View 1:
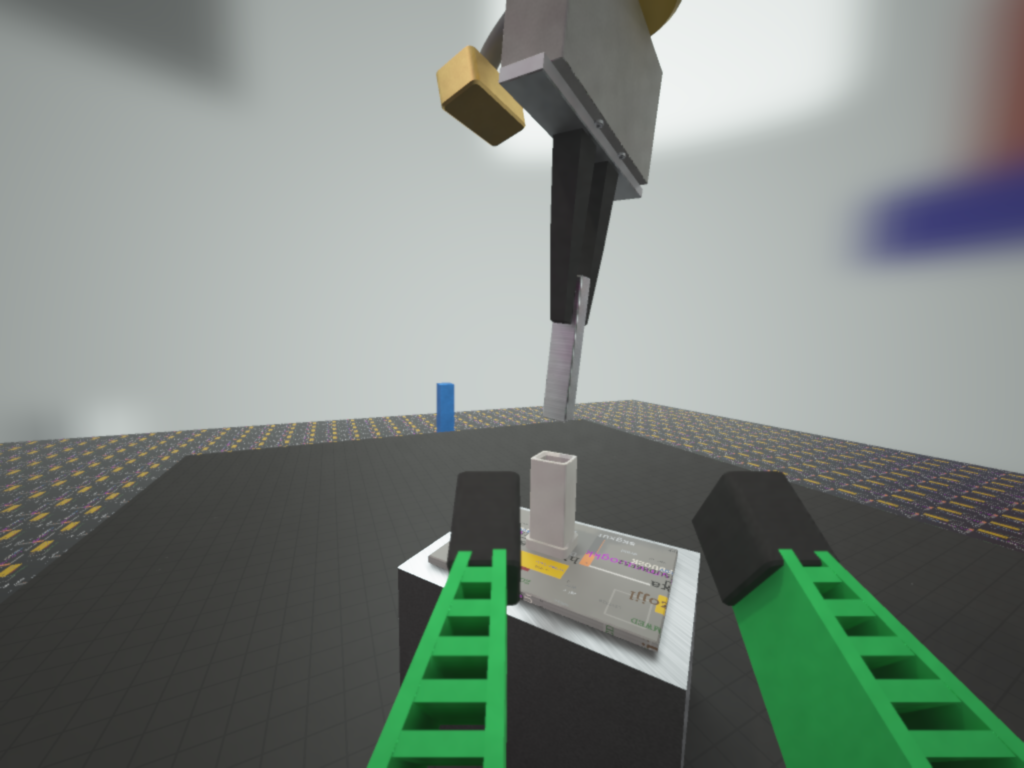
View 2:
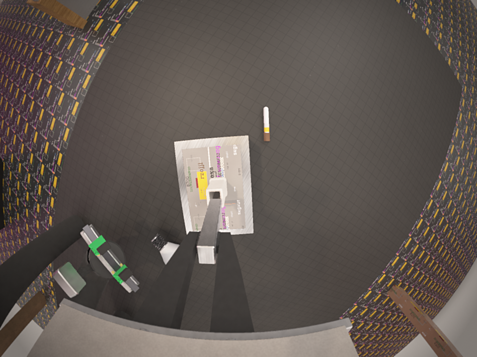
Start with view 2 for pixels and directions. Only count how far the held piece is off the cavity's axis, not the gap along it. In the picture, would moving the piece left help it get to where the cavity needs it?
Yes
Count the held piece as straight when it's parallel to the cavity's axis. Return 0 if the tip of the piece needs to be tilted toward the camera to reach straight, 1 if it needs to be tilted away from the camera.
1
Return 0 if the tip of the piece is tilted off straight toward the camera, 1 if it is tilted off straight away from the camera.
0
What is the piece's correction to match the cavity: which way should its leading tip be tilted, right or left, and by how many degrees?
Right, 2 degrees
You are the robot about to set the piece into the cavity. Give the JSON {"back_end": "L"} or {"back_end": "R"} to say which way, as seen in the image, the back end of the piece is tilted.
{"back_end": "R"}
